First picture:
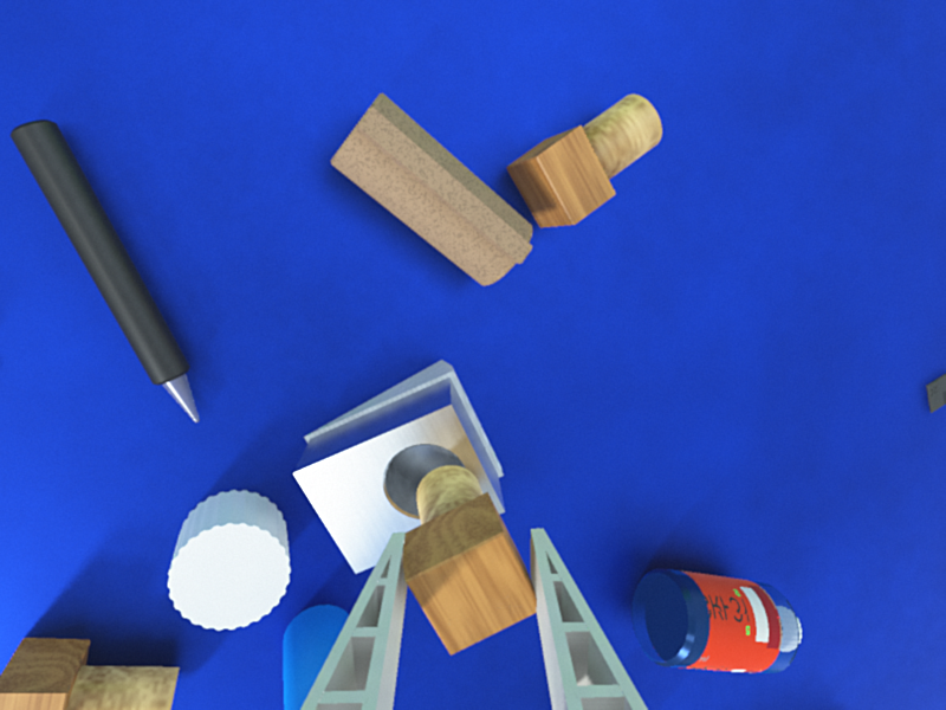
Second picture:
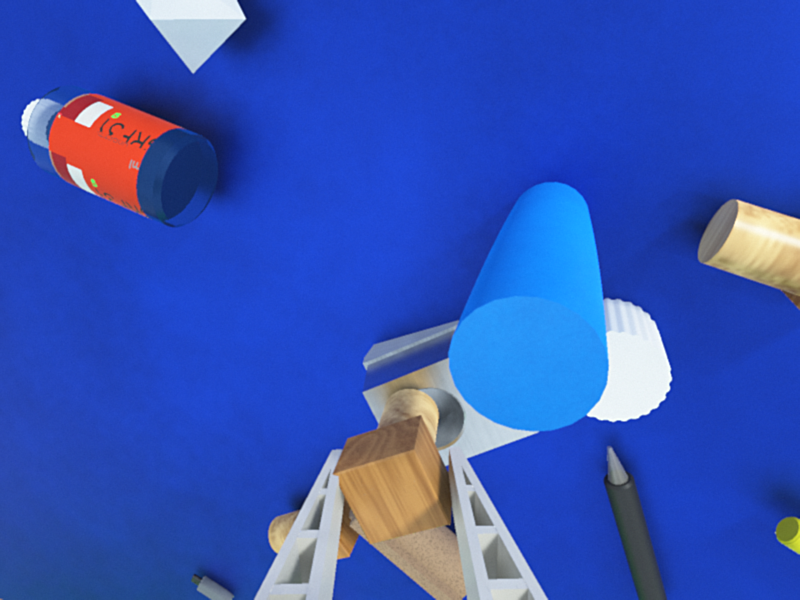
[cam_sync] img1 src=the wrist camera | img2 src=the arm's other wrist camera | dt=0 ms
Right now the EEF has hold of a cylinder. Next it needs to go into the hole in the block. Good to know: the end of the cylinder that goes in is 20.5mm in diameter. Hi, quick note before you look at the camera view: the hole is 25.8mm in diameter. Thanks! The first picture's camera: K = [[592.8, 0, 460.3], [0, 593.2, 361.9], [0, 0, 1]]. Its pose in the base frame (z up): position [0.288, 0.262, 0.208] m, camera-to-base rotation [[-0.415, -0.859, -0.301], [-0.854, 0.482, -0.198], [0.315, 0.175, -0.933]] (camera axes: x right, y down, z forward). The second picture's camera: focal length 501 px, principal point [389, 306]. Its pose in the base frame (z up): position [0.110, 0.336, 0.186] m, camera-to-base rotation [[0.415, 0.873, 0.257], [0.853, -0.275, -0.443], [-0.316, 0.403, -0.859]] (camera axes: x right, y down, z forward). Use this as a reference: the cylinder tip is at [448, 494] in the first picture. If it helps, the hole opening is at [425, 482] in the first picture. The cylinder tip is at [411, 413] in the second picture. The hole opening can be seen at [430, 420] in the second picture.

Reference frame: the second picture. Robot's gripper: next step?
Swing the cylinder's rear end 7° right, pivoting on its tip. Shift the cylinder 0.71 cm right and 0.40 cm away from the camera. Then push it straight in.
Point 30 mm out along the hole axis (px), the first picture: [423, 539]
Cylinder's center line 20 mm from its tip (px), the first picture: [458, 529]
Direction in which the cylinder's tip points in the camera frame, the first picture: [-0.16, -0.30, 0.94]
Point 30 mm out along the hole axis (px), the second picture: [434, 468]
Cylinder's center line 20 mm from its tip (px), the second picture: [404, 443]
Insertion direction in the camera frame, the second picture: [0.04, -0.30, 0.95]
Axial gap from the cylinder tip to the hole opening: 0.14 cm
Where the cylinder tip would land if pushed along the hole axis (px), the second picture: [411, 411]
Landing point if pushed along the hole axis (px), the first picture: [448, 492]
